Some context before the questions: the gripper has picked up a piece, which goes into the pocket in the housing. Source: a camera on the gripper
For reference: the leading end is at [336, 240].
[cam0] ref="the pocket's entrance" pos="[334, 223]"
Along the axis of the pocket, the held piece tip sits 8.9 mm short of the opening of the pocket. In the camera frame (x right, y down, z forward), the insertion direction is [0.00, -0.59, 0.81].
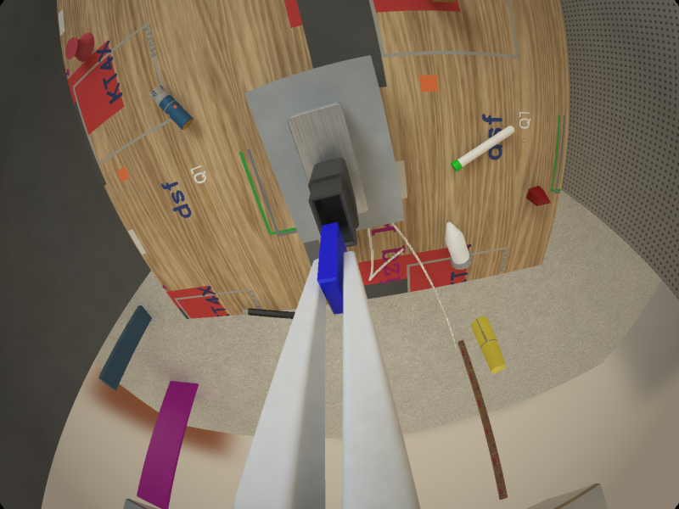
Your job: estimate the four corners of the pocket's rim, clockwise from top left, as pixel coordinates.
[313, 202], [339, 195], [352, 242], [329, 247]
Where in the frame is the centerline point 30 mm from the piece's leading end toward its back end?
[335, 293]
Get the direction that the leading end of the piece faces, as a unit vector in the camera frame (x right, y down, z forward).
[0.00, -0.67, 0.74]
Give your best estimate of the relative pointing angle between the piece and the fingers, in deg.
11°
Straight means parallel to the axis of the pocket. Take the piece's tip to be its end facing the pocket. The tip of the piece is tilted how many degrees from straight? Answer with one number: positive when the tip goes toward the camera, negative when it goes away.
+6°
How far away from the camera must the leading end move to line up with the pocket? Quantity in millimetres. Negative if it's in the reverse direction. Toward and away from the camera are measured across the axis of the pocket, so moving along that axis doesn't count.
-4
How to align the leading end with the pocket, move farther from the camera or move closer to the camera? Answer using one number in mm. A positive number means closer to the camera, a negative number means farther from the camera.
4
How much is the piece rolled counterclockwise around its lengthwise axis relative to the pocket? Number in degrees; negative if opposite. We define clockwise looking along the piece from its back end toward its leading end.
0
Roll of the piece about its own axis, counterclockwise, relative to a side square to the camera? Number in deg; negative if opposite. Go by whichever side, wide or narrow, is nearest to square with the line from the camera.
16
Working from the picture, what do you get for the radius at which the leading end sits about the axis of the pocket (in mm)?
4 mm
